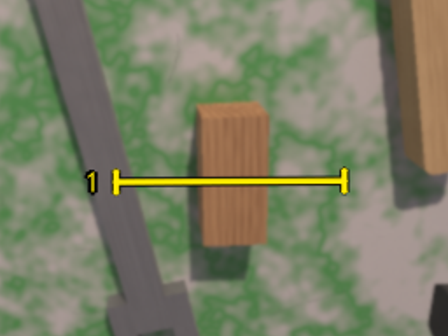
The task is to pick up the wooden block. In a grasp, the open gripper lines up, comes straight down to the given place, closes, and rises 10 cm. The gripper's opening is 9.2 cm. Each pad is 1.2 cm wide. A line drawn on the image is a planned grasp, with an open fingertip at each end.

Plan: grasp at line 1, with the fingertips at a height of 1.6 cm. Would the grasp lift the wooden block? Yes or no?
Yes
